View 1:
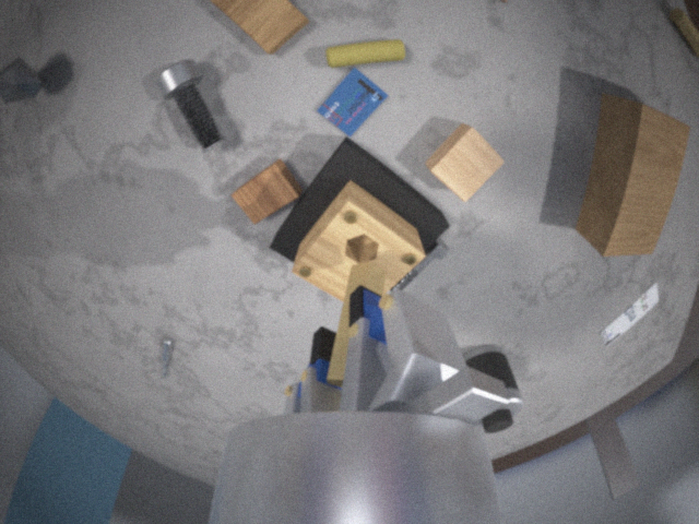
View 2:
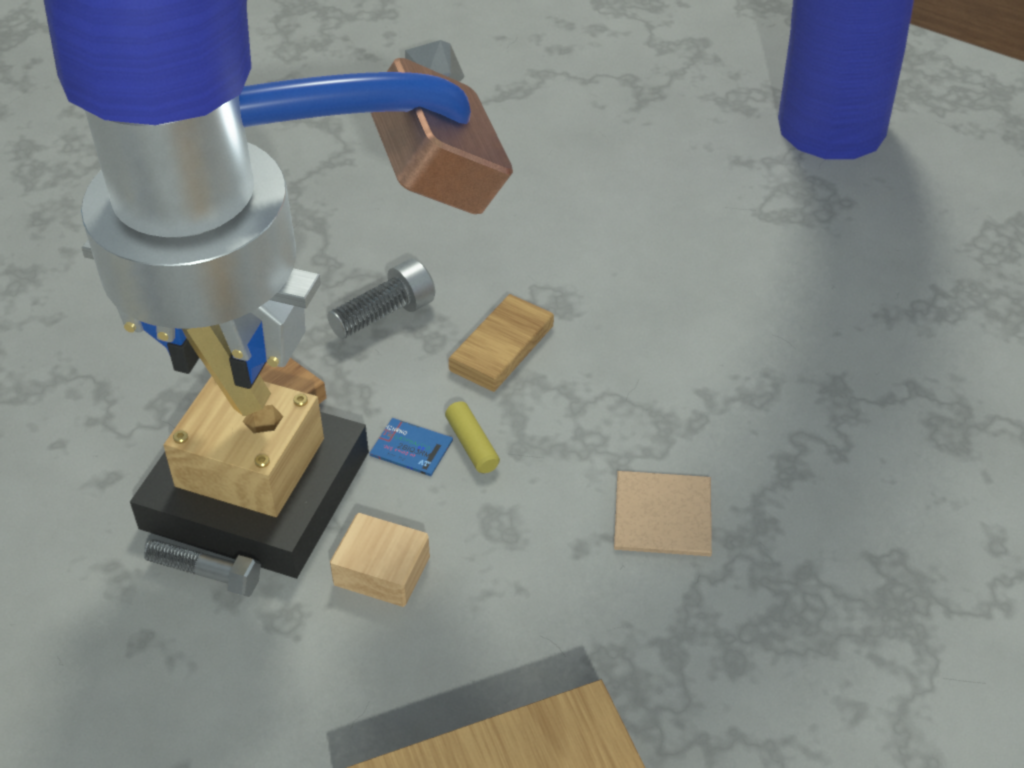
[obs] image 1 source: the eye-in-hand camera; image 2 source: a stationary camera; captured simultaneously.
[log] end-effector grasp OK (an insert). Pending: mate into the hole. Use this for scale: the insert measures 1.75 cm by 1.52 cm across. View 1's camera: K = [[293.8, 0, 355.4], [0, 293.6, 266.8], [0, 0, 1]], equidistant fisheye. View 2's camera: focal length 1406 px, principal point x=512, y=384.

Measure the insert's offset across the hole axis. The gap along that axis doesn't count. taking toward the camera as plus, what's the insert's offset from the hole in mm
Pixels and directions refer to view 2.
+2.8 mm
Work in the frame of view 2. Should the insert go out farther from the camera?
Yes
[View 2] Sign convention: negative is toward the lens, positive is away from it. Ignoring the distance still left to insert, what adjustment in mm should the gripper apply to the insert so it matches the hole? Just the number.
2.8
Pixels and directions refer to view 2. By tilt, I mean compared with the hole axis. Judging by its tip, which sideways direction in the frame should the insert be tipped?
Left
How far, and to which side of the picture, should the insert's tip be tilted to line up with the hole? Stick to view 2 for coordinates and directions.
17° to the left
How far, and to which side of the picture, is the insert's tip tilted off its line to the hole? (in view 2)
17° to the right
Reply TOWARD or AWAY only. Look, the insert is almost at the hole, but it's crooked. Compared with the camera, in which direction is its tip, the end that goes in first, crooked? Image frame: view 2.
TOWARD
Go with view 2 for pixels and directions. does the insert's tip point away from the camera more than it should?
no
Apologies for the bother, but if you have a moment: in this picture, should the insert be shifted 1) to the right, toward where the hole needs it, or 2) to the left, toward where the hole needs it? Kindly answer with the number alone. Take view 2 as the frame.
1
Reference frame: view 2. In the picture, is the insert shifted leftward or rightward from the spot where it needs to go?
It's shifted leftward.
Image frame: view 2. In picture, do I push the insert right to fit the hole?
Yes
